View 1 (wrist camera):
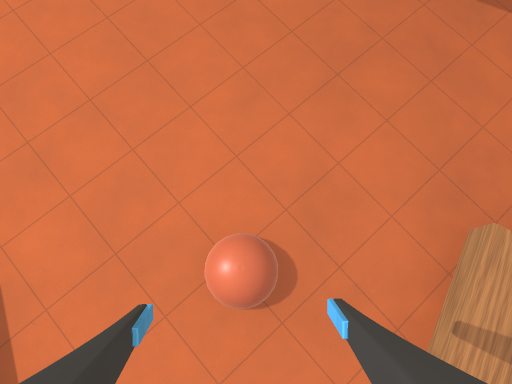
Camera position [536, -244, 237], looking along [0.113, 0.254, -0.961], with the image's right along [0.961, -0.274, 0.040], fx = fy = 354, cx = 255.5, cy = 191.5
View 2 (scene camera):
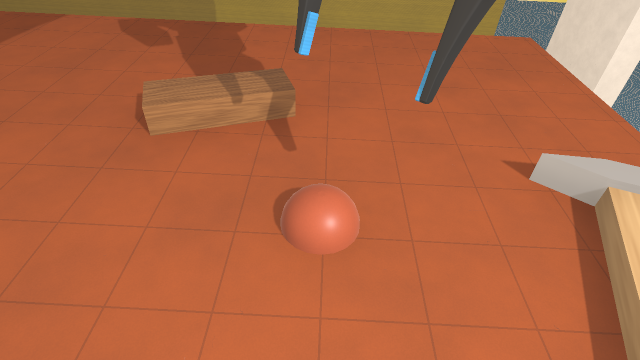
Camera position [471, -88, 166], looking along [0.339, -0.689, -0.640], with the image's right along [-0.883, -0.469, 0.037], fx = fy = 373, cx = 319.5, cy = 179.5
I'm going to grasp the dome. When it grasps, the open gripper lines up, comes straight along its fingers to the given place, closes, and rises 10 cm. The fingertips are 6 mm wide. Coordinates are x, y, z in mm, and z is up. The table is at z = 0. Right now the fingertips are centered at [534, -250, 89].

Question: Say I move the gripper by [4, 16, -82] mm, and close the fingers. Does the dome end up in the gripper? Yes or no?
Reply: Yes

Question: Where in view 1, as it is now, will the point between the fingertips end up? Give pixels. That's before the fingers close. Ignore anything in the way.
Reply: [241, 276]

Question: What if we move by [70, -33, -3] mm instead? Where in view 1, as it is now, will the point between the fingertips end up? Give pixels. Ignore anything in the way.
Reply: [430, 341]

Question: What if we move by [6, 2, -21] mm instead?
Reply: [252, 299]

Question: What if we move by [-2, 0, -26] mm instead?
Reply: [236, 307]

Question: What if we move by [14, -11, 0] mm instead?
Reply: [283, 327]

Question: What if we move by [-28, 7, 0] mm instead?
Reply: [167, 312]

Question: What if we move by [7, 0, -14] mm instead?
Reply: [256, 302]

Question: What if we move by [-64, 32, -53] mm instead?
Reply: [111, 279]

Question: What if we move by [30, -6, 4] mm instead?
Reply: [319, 303]
